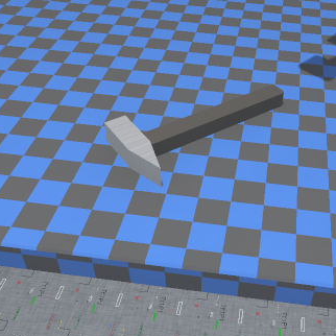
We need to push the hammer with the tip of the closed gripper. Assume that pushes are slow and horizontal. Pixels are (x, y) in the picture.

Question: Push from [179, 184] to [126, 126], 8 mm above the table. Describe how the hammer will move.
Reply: It slides, and turns counterclockwise by about 35° (seen from above).
